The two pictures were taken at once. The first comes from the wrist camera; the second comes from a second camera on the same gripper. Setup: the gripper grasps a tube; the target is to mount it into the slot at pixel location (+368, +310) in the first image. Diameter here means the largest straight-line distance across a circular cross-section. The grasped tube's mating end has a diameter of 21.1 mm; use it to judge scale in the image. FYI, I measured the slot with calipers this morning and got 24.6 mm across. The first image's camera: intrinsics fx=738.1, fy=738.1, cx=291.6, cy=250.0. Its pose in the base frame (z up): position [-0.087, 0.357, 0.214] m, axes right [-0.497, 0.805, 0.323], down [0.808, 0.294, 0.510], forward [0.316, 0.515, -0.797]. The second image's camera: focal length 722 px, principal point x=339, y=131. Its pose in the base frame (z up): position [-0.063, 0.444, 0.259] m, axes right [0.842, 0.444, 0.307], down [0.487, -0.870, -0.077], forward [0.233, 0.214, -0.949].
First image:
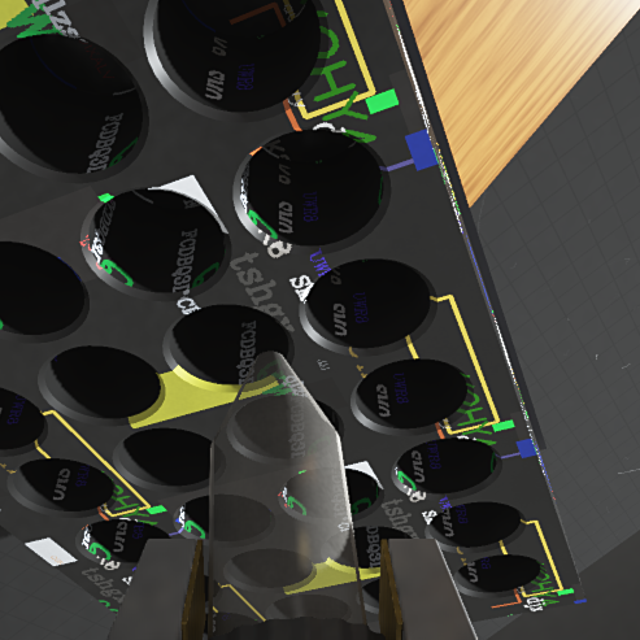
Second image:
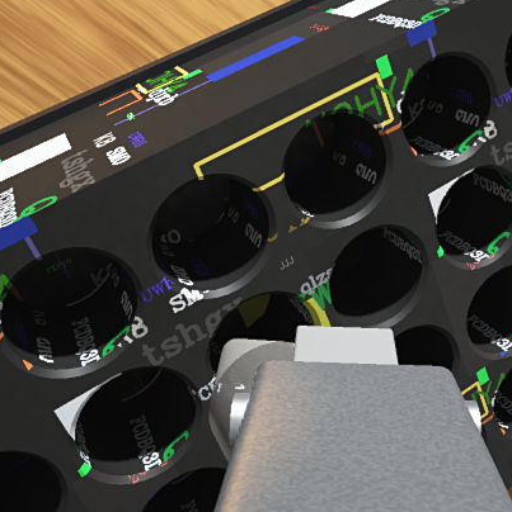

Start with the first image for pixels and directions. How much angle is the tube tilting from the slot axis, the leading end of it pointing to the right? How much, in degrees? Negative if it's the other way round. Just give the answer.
-4
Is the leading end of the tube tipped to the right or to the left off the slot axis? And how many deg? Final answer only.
Left, 4°
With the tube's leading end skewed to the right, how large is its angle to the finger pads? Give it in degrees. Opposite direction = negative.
-4
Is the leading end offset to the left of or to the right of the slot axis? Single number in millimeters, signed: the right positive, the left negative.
-19.0
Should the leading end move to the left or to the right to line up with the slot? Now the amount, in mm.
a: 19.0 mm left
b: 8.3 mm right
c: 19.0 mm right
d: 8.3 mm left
c
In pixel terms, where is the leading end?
x=269, y=361
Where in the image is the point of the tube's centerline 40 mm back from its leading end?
x=284, y=577
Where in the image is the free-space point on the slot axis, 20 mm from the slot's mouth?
x=378, y=392
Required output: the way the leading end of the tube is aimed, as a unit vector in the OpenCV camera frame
[-0.07, -0.65, 0.76]
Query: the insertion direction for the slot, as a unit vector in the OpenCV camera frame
[-0.01, -0.65, 0.76]
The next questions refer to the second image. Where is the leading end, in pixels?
x=234, y=351
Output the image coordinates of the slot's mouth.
x=214, y=237
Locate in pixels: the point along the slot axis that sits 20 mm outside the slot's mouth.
x=246, y=277
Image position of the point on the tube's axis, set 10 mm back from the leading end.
x=251, y=375
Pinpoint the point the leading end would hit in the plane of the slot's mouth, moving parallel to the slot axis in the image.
x=216, y=322
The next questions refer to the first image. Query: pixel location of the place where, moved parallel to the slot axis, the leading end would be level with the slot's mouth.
x=270, y=312
